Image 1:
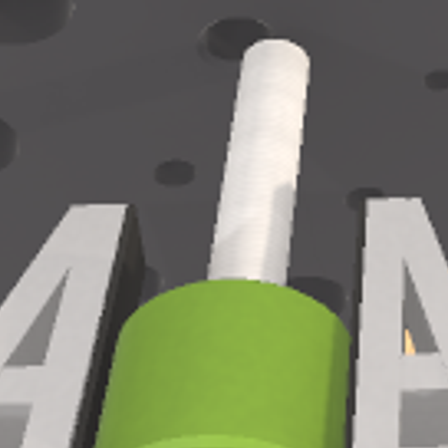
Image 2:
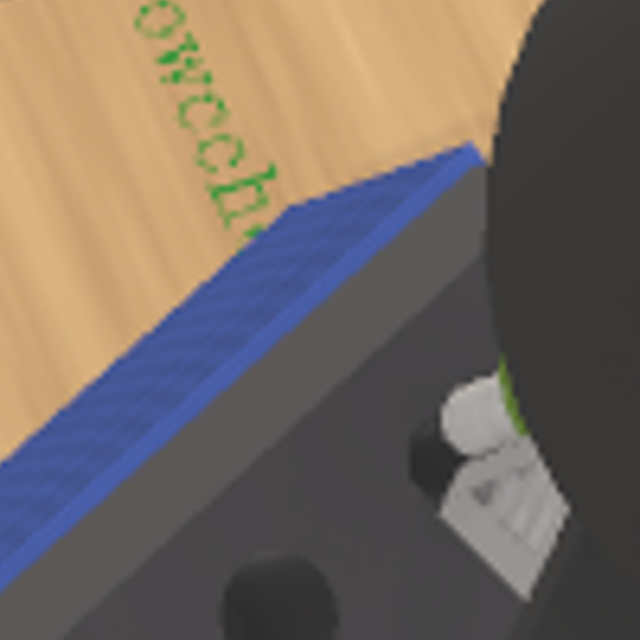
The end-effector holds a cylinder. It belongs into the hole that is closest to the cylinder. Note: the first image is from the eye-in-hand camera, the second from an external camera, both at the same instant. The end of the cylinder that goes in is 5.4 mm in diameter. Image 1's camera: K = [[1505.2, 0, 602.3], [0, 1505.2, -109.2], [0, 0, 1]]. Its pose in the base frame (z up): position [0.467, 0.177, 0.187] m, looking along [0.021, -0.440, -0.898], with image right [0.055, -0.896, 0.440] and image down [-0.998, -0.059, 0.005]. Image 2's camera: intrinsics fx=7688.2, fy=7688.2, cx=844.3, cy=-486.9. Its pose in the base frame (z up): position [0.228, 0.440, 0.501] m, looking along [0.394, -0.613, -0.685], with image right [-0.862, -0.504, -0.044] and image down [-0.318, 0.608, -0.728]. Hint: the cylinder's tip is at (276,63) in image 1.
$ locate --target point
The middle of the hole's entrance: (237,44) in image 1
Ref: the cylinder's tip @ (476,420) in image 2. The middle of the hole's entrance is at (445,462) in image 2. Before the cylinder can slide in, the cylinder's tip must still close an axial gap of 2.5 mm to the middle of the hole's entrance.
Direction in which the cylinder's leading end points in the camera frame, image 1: [-0.09, -0.58, 0.81]
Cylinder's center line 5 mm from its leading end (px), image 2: (497,413)
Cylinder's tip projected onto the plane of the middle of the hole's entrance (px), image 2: (460,425)

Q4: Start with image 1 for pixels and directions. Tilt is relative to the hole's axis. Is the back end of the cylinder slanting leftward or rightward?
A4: It slants leftward.

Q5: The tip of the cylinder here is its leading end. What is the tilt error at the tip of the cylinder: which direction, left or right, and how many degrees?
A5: Right, 6°
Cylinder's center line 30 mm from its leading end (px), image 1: (235,367)
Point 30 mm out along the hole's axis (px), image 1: (240,372)
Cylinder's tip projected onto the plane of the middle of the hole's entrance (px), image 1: (275,41)

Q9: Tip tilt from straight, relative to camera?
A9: 8° away from the camera.

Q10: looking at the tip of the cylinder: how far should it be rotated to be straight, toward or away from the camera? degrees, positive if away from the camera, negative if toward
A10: -8°
